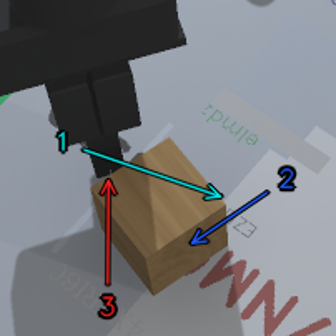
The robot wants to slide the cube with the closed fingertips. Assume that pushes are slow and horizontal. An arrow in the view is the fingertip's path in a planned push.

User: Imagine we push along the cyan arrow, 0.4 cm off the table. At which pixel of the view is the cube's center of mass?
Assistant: (161, 217)

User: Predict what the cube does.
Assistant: It slides, and turns clockwise by about 50° (seen from above).
